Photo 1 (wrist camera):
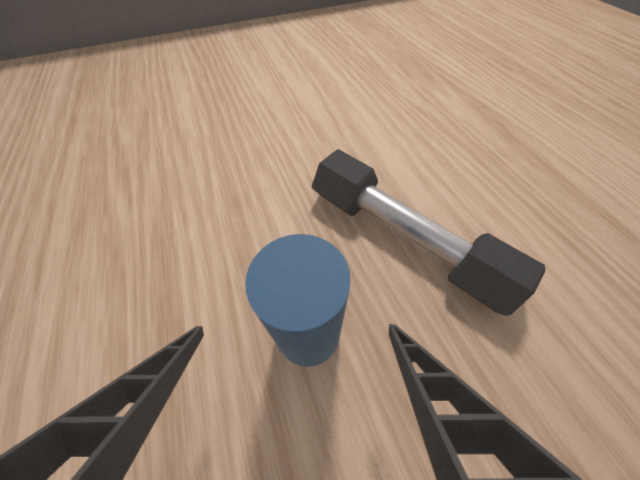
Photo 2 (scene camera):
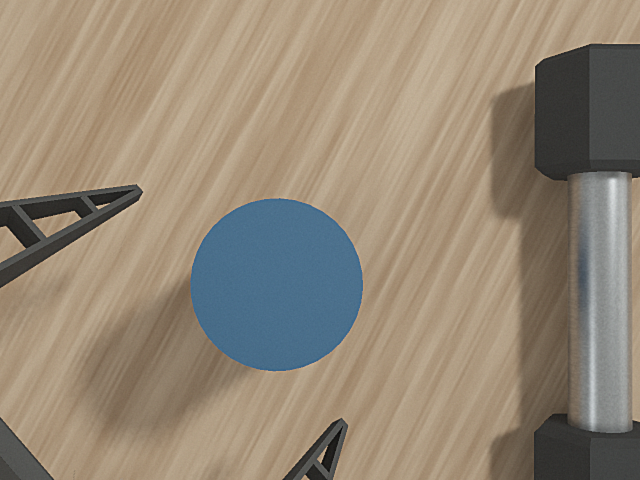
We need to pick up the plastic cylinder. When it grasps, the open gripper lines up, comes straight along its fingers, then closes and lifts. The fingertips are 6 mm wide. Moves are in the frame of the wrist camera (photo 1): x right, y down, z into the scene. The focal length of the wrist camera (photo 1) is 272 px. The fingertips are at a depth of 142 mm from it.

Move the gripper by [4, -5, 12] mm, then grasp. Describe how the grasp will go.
It's held firmly, and lifts cleanly.
